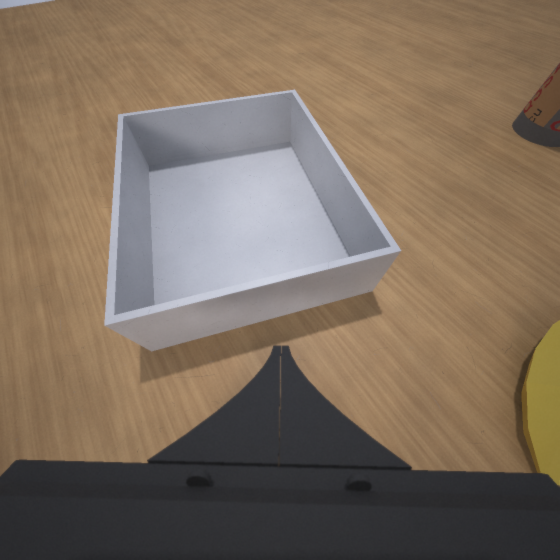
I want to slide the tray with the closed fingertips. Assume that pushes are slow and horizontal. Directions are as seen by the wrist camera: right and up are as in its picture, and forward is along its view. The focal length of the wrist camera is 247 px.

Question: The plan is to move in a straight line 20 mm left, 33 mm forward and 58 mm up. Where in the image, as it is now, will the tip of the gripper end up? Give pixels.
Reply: (246, 232)

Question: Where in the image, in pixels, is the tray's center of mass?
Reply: (238, 204)

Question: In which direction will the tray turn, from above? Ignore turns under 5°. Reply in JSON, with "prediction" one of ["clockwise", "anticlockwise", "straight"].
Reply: {"prediction": "straight"}
